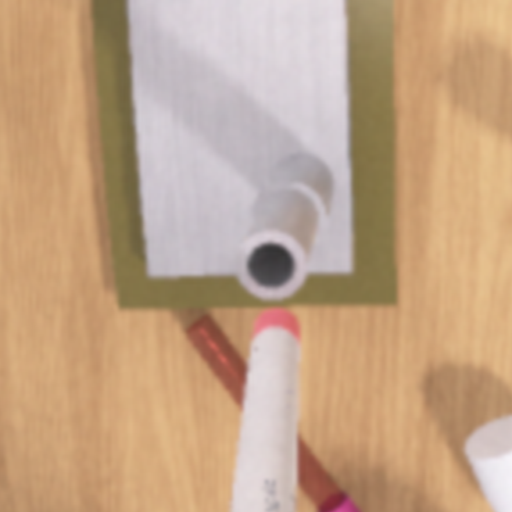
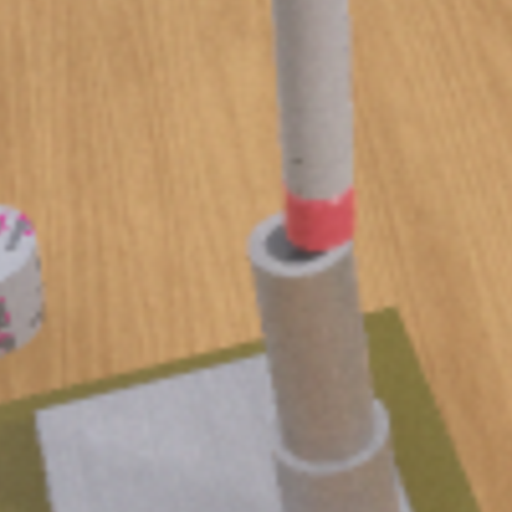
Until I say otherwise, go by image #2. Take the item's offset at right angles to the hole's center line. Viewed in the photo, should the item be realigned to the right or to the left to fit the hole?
Left
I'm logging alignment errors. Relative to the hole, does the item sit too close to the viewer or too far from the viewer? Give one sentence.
It sits too close to the viewer.
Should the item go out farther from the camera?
Yes
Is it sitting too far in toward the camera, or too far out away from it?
Too far in toward the camera
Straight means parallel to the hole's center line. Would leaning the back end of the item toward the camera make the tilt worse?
Yes
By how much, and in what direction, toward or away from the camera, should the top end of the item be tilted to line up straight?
4° away from the camera
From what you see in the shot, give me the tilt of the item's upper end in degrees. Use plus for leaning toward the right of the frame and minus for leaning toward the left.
4°
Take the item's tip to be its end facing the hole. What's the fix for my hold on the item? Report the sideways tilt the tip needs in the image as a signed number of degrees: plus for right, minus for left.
4°
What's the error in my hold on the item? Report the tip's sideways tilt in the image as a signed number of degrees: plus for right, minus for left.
-4°
